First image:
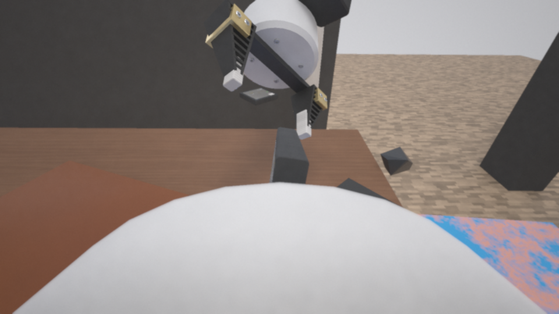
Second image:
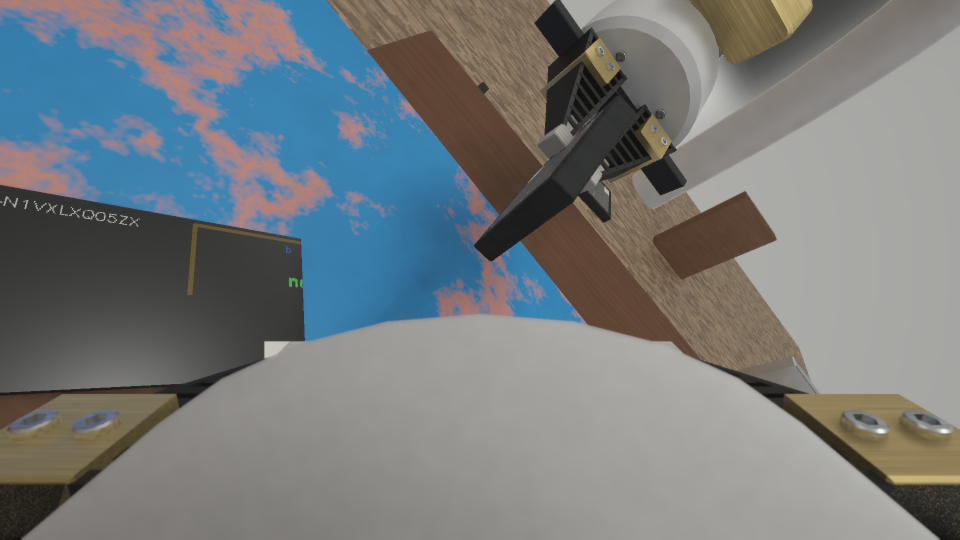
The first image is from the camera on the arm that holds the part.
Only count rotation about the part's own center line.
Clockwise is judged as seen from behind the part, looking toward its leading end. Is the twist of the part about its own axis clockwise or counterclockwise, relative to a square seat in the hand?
Clockwise
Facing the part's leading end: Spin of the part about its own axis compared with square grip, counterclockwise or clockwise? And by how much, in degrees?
8.7 deg counterclockwise
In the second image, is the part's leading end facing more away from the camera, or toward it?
Toward
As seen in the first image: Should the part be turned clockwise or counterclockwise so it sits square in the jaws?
Counterclockwise
